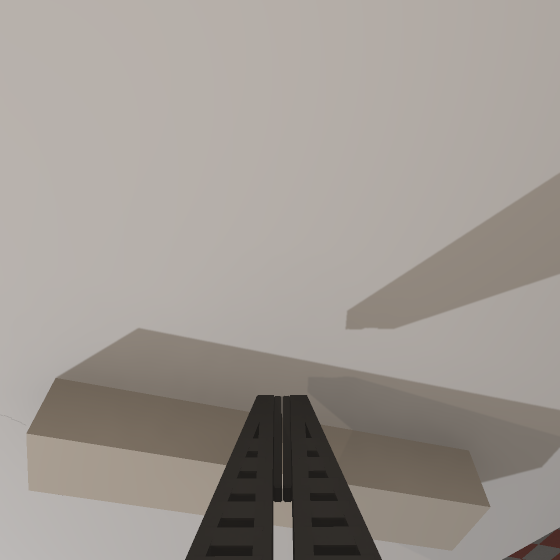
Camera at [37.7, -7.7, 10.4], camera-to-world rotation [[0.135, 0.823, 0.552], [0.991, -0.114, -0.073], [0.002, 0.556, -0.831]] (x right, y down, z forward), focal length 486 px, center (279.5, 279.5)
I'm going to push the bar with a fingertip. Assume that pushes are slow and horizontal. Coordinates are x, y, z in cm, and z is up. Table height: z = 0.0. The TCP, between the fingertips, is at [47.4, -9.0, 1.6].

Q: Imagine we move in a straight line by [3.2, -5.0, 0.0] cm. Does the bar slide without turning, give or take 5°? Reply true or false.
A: false

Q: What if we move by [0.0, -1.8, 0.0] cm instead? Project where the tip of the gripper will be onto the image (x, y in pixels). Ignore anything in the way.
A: [215, 409]
